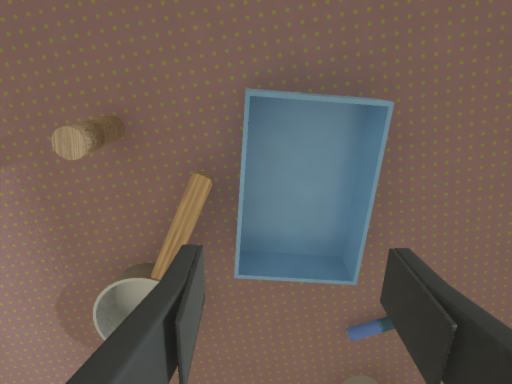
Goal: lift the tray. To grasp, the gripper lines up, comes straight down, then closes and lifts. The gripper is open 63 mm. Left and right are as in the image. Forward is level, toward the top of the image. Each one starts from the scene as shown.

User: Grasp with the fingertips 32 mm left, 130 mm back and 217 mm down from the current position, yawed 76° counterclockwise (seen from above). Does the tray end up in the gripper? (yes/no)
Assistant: no

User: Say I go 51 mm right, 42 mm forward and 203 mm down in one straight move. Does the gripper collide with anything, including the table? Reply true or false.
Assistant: true

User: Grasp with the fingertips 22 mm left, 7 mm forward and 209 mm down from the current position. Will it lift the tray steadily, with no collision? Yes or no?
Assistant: Yes

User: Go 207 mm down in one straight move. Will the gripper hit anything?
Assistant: No.

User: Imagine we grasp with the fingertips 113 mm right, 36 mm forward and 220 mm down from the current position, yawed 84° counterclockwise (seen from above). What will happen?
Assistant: A finger hits the tray on the way in.

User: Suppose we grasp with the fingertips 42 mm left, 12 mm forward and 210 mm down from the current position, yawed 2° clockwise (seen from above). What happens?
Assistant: It's held firmly, and lifts cleanly.

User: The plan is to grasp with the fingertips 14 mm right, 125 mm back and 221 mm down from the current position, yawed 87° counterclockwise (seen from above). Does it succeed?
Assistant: Yes.

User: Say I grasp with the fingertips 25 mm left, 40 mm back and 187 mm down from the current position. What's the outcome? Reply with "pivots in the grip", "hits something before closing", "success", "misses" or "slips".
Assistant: misses

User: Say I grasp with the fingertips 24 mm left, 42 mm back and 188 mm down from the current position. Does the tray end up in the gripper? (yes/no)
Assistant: no
